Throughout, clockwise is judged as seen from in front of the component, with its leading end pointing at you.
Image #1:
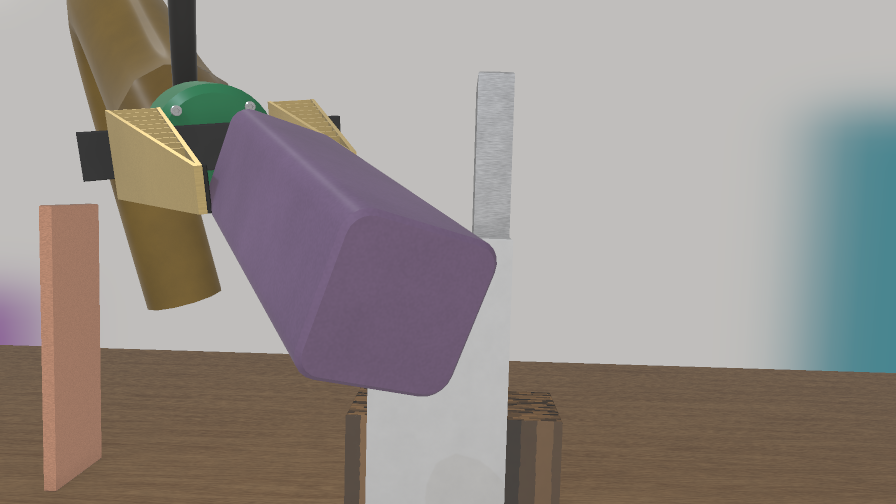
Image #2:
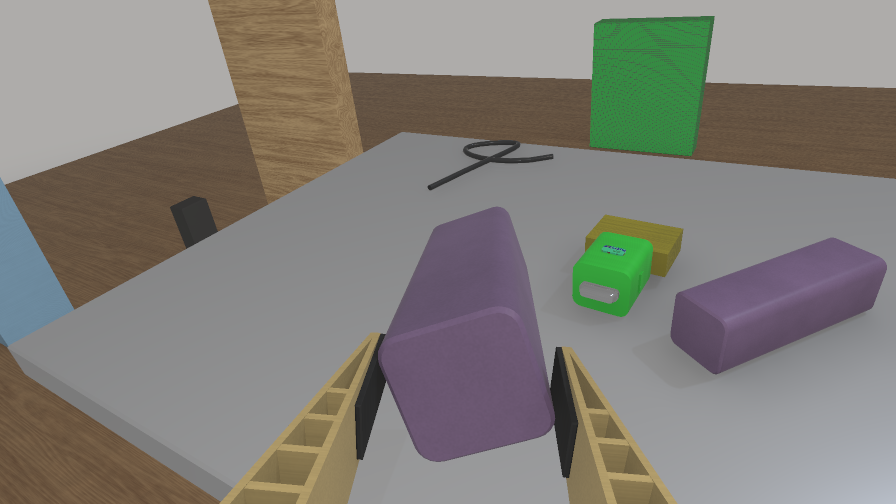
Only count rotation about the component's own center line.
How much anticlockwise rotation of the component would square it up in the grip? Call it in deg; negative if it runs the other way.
+23
